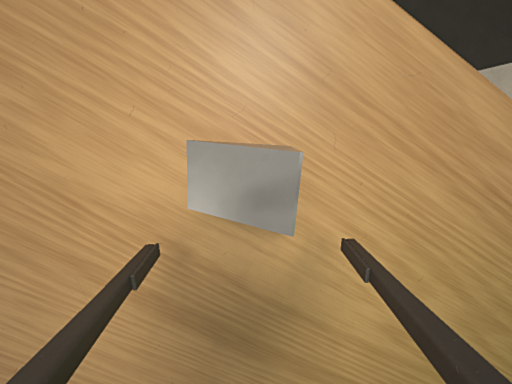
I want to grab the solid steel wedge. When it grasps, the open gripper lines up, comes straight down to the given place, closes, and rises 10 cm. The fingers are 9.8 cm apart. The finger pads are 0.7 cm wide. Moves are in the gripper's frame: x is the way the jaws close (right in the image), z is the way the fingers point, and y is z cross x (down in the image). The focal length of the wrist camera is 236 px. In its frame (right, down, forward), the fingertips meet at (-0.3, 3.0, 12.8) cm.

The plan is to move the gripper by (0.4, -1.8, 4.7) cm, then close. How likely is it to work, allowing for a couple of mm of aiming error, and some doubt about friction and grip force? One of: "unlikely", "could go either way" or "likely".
unlikely
